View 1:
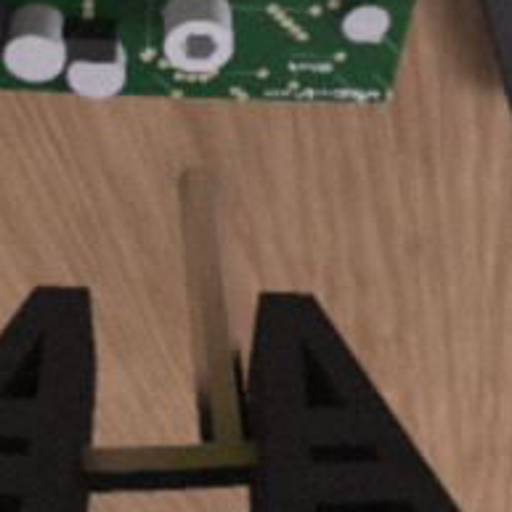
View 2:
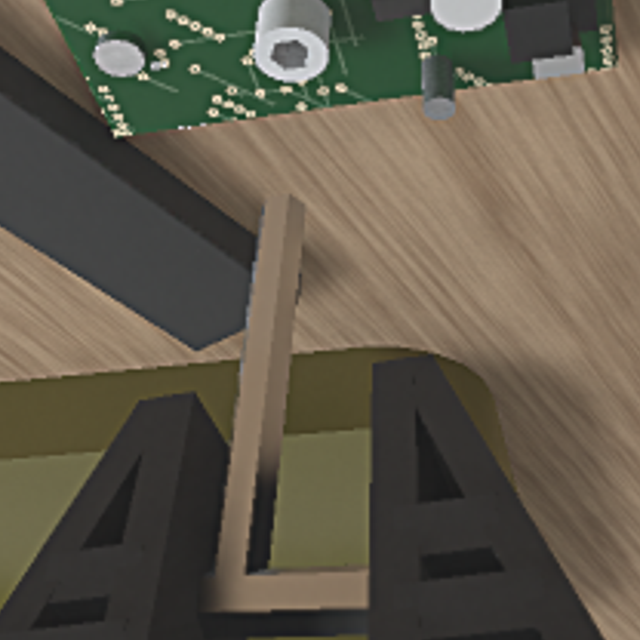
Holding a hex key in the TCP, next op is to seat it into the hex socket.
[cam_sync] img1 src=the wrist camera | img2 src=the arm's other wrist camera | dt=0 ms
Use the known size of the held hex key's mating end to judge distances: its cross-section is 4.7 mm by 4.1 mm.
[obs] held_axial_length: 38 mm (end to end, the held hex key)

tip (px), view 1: [197, 176]
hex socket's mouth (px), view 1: [198, 47]
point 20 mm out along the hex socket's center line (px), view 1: [204, 163]
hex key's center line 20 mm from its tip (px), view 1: [213, 322]
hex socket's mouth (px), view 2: [290, 55]
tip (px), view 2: [284, 205]
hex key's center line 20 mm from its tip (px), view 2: [260, 397]
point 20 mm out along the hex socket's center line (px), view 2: [277, 191]
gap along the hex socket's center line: 22 mm
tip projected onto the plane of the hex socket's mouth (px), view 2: [297, 53]
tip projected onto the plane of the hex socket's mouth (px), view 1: [192, 47]

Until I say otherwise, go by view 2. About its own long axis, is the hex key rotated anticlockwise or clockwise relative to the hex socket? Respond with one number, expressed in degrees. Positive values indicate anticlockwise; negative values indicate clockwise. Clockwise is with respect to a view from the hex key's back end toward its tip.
+3

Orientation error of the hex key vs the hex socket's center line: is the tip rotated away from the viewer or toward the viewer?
toward

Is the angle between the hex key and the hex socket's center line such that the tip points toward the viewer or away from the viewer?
toward

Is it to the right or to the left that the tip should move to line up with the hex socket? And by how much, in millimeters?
1 mm left

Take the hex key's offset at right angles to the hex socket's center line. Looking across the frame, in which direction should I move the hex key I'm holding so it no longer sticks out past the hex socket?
To the left.

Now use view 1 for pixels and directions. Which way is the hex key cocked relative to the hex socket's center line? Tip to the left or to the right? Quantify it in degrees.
3° left

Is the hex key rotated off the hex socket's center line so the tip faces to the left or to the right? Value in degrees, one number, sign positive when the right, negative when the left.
-3

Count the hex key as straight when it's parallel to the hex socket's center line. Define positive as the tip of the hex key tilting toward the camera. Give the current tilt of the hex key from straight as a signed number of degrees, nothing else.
-2

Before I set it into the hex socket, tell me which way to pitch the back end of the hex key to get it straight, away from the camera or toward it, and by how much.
Away from the camera by 2°
